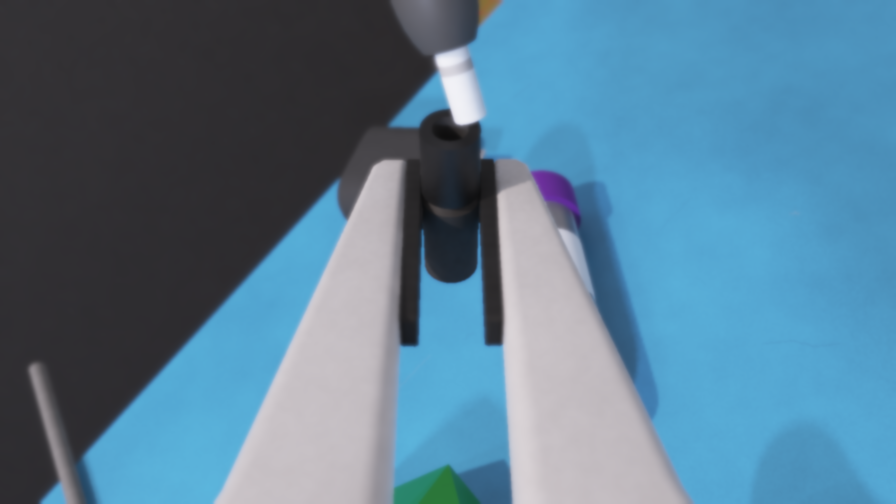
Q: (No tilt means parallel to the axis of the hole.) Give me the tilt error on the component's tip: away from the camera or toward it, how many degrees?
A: Toward the camera, 23°
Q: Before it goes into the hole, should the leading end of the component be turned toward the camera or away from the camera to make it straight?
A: away
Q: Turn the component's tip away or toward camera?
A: away
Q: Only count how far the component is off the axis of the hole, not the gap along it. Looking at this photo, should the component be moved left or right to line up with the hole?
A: It should be moved left.
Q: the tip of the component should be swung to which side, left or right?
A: left
